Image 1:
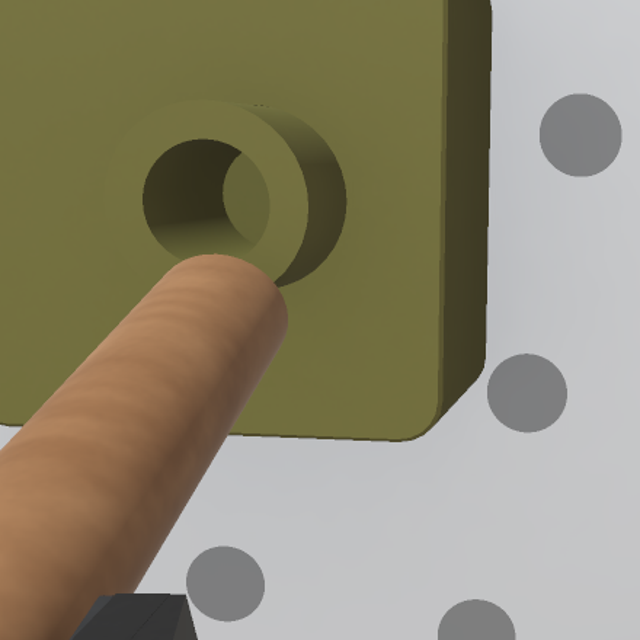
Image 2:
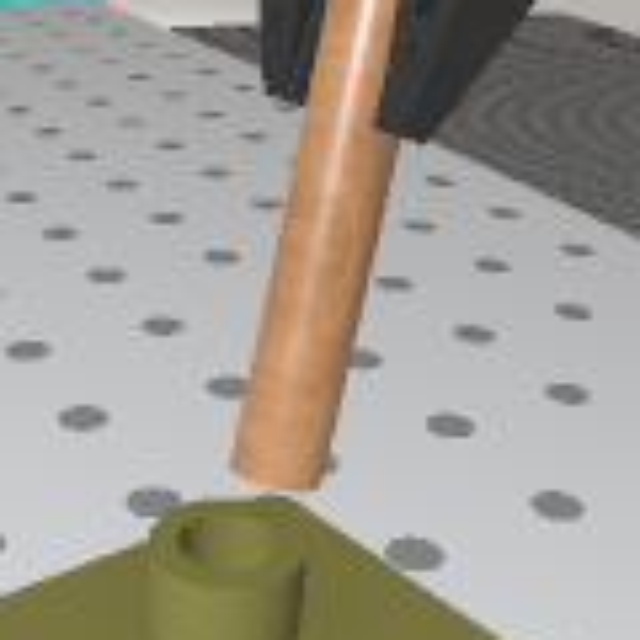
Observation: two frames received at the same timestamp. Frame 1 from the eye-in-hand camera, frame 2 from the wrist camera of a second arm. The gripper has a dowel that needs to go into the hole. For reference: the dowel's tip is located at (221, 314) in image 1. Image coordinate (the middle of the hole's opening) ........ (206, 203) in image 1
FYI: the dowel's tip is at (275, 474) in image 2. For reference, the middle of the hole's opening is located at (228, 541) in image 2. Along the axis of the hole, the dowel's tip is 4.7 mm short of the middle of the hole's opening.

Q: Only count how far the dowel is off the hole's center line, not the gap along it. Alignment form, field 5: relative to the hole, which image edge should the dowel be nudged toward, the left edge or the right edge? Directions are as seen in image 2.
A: Left edge
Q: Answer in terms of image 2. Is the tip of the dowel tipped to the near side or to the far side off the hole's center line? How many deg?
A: 14° to the near side
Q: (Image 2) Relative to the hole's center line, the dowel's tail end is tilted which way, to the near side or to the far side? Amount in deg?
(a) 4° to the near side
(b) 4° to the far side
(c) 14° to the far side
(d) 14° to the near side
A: c
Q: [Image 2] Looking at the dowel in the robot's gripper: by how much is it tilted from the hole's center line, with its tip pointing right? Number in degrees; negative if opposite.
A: -9
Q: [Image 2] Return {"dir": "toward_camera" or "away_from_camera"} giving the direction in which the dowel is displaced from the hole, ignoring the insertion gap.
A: {"dir": "away_from_camera"}
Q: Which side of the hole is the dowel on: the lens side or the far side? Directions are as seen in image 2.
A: the far side
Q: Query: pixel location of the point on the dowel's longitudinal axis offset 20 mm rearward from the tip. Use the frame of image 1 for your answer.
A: (146, 415)
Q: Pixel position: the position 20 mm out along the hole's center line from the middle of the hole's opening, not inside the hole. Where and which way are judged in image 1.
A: (103, 213)
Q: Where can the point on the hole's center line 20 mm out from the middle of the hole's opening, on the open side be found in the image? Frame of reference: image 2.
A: (235, 405)
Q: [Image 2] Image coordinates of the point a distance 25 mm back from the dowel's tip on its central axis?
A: (316, 292)
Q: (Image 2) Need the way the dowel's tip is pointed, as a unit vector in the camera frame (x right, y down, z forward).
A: [-0.20, 0.96, 0.19]
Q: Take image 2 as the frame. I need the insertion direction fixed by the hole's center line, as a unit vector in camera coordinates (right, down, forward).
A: [-0.03, 0.91, 0.42]
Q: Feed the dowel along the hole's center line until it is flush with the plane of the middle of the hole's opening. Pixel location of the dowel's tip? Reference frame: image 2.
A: (273, 504)
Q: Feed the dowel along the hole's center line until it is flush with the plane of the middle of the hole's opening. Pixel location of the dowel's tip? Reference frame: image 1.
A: (240, 307)
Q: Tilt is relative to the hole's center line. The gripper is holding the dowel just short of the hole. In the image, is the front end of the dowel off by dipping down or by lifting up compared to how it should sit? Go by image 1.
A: up
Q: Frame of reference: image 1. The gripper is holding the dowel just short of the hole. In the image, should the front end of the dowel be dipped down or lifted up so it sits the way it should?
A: down
